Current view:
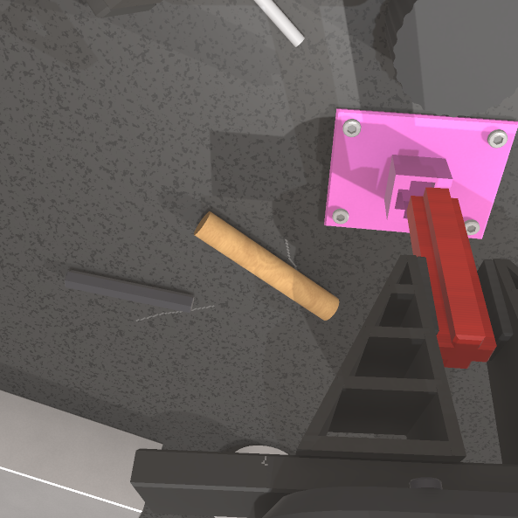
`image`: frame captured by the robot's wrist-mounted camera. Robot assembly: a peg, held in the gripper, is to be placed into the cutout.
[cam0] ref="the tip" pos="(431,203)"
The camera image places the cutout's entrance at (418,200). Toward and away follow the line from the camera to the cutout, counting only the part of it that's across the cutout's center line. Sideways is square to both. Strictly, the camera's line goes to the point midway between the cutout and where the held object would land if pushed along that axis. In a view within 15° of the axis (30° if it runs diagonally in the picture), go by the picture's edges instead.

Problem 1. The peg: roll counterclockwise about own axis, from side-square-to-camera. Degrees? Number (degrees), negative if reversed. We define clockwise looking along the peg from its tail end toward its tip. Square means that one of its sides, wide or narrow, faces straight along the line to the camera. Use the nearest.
-21
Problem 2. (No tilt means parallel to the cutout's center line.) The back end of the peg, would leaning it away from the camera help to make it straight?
No
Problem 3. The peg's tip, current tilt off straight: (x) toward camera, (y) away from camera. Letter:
x
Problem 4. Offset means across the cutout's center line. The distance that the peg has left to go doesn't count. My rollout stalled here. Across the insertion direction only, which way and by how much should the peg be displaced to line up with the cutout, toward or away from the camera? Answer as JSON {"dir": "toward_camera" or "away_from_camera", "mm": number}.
{"dir": "away_from_camera", "mm": 9.3}
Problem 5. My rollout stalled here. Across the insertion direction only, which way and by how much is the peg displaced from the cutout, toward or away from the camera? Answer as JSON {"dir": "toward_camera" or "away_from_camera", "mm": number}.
{"dir": "toward_camera", "mm": 9.3}
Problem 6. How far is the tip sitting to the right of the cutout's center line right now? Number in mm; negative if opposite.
3.3
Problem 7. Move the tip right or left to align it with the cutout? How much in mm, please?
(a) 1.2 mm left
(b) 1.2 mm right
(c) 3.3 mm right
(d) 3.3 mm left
d
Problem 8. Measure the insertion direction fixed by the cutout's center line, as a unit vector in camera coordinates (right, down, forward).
[0.11, -0.57, 0.82]
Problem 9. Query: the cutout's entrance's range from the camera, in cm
17.5 cm
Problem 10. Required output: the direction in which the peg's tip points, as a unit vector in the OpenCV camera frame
[0.07, -0.71, 0.70]
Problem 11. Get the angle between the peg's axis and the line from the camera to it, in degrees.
44
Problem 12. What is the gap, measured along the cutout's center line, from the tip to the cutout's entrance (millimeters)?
17.5
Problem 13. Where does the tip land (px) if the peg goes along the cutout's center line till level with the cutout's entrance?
(423,173)
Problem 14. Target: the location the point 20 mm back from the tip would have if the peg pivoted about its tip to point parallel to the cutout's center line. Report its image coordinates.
(442,245)
